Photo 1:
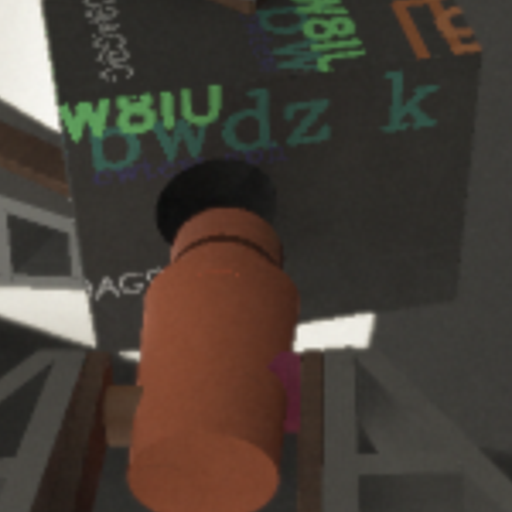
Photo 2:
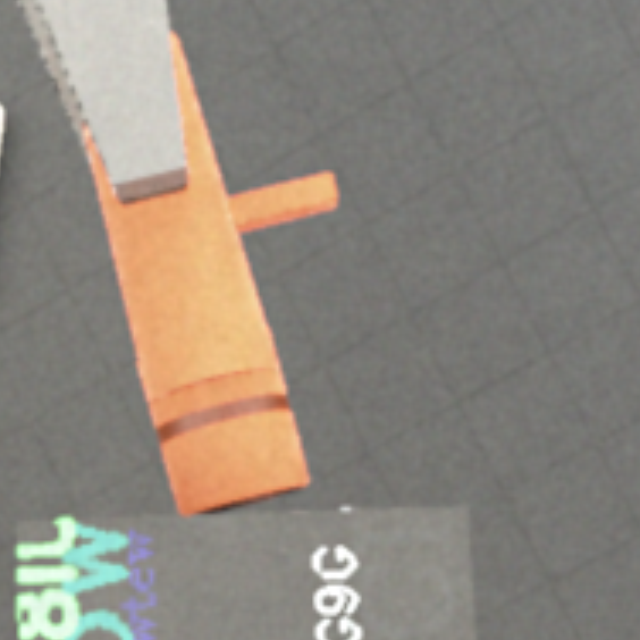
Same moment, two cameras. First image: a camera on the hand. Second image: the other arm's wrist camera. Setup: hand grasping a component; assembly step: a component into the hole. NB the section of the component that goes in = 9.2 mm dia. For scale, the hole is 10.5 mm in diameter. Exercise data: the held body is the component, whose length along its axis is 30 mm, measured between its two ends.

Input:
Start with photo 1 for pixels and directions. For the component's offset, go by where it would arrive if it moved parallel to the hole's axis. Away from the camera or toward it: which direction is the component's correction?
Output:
Toward the camera.

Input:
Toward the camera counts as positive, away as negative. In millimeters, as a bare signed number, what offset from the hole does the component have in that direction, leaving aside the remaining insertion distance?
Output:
-1

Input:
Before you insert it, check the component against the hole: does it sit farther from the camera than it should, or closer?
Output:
Farther

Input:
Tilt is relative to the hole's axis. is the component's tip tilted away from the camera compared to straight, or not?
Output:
yes

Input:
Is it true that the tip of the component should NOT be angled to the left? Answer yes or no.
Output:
no
